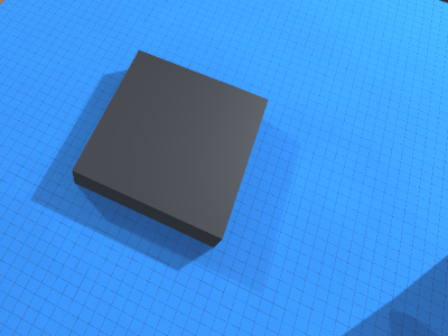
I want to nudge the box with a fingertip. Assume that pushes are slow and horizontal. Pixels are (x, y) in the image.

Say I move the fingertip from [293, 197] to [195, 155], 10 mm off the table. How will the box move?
It slides along with almost no turn.
